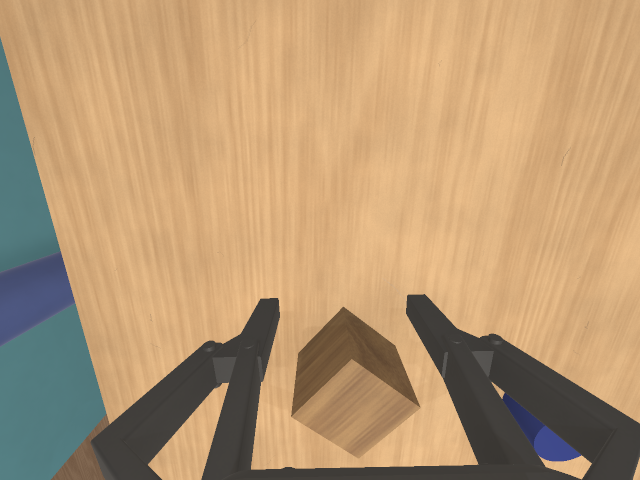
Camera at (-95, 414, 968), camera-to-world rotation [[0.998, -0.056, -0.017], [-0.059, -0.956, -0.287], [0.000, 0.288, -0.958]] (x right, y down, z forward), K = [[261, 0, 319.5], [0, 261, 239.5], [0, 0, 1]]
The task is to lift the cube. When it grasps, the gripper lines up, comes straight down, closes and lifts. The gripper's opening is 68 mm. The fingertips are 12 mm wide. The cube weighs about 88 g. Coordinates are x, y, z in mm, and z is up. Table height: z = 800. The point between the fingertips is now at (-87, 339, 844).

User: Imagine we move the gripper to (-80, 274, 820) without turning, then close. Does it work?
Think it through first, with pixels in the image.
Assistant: Open fingertips: (303, 371) and (401, 369)
Their height above the table: 20 mm
Way in: a finger hits the cube at (301, 421).
Answer: No.
